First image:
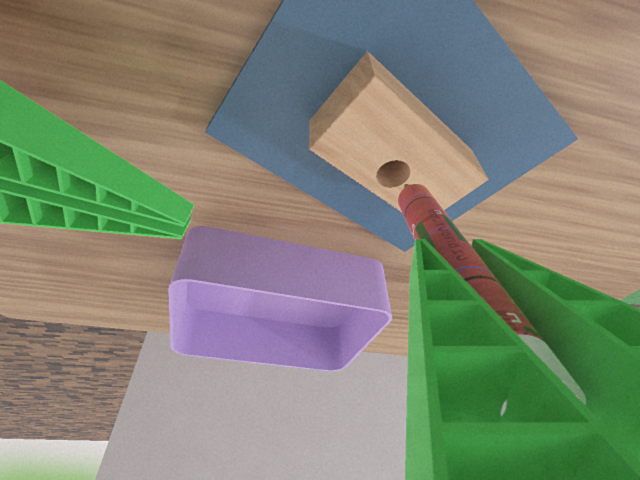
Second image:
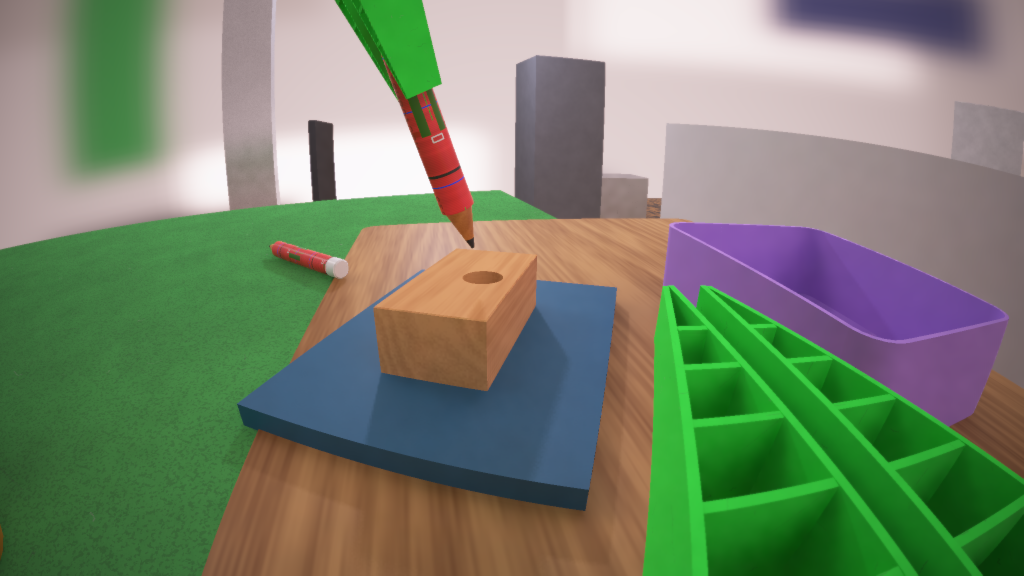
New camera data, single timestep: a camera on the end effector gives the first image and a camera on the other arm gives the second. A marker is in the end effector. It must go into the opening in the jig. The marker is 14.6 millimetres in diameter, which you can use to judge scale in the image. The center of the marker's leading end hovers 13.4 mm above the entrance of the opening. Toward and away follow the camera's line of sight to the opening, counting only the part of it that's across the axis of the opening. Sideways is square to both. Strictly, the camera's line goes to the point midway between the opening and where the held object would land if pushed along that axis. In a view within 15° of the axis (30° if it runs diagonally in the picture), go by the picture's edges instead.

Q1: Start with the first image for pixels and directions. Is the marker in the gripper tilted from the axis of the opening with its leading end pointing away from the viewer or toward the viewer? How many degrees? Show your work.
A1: Leading end at [405, 185]
50 mm back along its center line: [430, 226]
If it were straight, that would be at [428, 262]
The difference has a component of 27.3 px toward the viewer
At about 1.58 px/mm, that's 27.3 / 1.58 = 17.3 mm
Its back end leans asin(17.3 / 50) = 20° that way, so its leading end points away from the viewer
So: Away, 20°

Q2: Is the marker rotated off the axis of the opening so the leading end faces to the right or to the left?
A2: Left
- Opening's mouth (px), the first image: [393, 174]
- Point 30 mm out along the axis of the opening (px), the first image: [403, 212]
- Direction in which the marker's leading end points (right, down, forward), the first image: [0.06, -0.46, 0.89]
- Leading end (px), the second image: [472, 247]
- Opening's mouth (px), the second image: [482, 277]
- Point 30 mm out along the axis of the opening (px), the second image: [482, 211]
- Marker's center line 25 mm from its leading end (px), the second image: [453, 197]
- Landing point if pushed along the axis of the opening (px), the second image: [473, 275]
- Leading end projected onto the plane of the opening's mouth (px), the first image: [401, 169]
